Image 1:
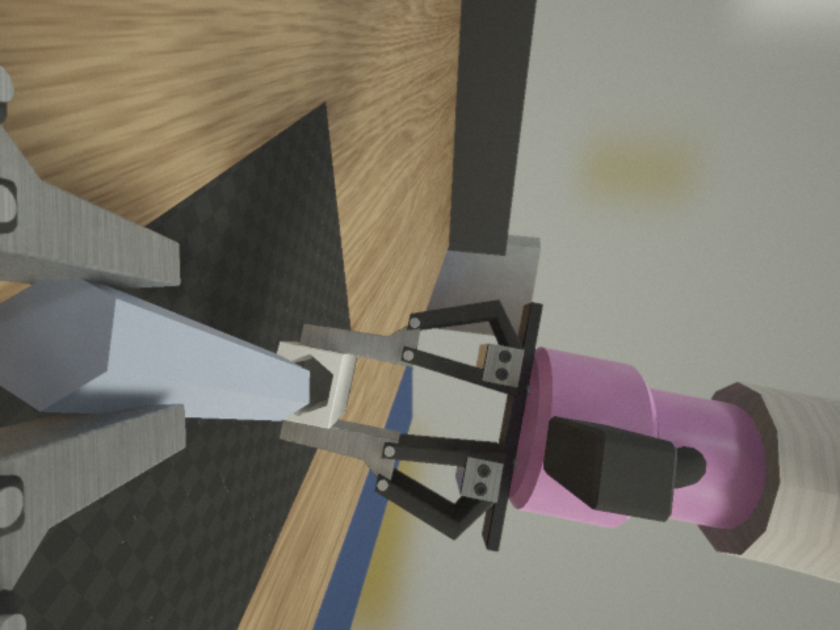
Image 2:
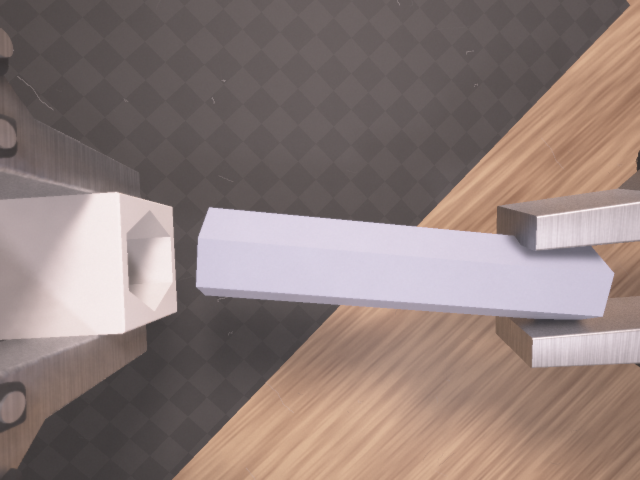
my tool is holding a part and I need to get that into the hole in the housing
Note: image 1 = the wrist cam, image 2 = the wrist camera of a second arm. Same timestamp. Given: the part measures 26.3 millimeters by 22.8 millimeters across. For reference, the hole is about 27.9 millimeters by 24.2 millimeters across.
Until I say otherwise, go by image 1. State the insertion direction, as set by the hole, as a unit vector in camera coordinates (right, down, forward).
[-0.02, 0.06, 1.00]

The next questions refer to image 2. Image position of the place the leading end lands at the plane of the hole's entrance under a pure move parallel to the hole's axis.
(161,255)

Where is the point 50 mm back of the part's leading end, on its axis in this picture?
(375,266)

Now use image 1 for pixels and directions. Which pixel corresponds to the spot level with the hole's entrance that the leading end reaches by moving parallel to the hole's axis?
(290,385)

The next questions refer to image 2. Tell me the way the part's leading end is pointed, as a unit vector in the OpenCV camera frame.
[-0.99, -0.09, -0.09]

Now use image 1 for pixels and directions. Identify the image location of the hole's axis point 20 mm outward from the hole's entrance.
(292,388)

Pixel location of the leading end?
(282,388)

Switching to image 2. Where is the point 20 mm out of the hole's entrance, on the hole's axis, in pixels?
(224,256)

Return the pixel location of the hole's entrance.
(152,260)

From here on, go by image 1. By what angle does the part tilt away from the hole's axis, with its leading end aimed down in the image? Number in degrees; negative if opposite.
9

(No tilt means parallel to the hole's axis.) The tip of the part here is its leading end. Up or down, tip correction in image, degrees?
Up 9°

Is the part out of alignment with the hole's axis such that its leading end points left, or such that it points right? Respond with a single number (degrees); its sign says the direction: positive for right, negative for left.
6

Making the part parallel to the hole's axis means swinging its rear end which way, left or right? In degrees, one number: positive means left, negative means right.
-6

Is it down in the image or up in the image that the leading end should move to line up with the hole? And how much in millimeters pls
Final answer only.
up, 0.3 mm

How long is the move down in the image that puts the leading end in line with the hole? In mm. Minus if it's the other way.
-0.3

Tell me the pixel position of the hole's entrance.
(303,384)

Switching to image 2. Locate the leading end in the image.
(207,252)

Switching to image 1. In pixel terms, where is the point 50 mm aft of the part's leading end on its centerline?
(225,375)

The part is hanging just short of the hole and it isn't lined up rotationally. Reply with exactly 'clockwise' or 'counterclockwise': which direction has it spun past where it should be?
counterclockwise

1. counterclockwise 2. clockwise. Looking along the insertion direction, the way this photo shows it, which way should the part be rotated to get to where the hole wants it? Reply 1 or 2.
2

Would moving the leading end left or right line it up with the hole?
right

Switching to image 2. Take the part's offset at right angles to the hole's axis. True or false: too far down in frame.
False
